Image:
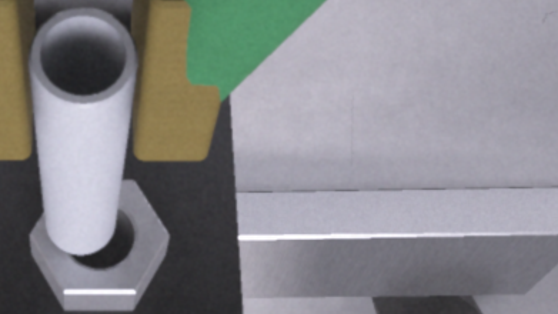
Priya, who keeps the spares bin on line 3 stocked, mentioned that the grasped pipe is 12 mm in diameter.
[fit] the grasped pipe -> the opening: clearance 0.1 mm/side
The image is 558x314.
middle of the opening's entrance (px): [99, 234]
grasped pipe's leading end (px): [80, 220]
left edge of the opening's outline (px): [64, 233]
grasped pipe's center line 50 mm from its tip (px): [82, 119]
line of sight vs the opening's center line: 21°
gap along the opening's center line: 1.8 mm
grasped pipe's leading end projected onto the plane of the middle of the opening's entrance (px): [80, 224]
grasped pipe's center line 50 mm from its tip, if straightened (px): [80, 78]
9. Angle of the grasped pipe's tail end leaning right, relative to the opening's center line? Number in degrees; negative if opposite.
0
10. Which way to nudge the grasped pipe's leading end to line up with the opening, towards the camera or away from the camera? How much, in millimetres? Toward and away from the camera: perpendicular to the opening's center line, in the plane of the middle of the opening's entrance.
towards, 1.8 mm
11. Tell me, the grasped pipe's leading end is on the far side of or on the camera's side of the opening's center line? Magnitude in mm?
far side, 1.8 mm
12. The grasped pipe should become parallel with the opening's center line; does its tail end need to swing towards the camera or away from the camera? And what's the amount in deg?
away, 7°
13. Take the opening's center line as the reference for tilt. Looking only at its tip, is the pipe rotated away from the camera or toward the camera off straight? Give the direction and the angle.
Away from the camera, 7°
